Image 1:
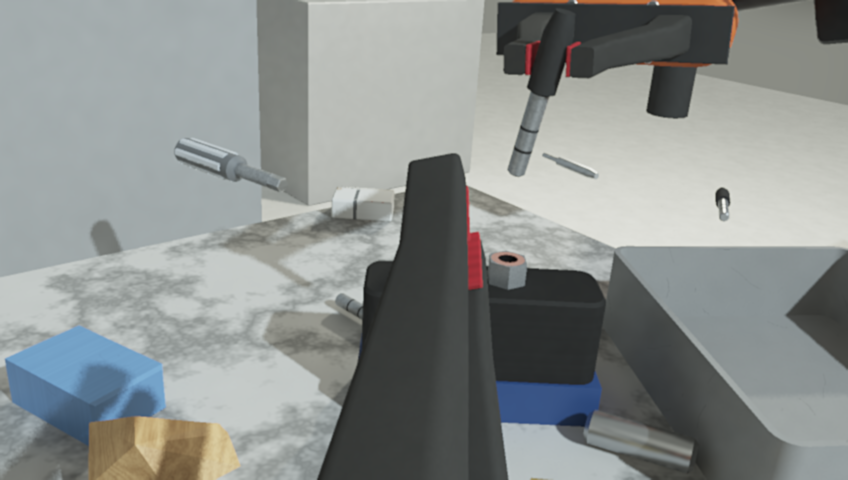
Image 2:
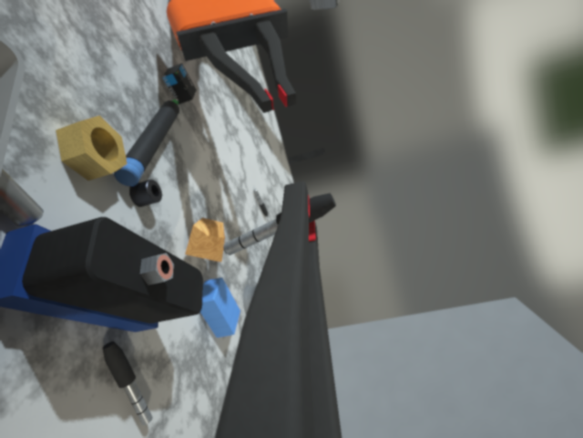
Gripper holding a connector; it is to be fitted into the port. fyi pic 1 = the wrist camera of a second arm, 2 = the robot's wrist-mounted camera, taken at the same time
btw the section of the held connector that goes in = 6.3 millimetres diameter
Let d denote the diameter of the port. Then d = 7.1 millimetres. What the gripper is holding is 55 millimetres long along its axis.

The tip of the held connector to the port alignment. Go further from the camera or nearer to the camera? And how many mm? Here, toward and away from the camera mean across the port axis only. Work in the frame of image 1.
further, 2 mm
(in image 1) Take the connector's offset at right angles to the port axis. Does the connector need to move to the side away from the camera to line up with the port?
Yes
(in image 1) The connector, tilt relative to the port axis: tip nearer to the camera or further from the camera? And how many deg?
further, 6.1 deg
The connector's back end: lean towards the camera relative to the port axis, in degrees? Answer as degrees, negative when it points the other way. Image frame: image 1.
6.1
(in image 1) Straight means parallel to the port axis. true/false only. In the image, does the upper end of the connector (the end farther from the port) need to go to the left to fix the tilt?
true
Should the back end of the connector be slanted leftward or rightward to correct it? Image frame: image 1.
It should be slanted leftward.
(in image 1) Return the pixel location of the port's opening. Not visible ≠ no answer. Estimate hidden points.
[508, 258]
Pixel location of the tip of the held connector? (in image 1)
[515, 174]
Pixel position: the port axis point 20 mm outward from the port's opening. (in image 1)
[513, 205]
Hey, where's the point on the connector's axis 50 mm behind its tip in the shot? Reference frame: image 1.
[560, 28]
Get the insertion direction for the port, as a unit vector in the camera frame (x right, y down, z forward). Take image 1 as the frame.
[-0.06, 0.92, 0.39]
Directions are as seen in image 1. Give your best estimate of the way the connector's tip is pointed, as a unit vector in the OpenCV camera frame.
[-0.21, 0.84, 0.49]
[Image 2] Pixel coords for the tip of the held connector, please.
[226, 249]
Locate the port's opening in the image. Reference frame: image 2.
[165, 267]
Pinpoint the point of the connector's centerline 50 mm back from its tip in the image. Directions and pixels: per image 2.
[321, 204]
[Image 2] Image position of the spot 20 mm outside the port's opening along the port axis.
[202, 258]
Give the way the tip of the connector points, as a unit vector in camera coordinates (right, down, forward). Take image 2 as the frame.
[-0.87, 0.41, 0.27]
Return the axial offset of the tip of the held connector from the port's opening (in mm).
32 mm
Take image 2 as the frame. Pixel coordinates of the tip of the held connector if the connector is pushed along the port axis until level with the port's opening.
[166, 264]
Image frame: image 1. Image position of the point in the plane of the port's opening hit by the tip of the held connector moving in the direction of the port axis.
[506, 260]
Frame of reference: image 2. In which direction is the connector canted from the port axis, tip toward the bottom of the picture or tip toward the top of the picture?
down
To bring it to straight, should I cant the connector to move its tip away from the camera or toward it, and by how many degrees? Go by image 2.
Tip toward the camera, 5.0°
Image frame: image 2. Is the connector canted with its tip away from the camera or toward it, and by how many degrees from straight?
Tip away from the camera, 5.0°
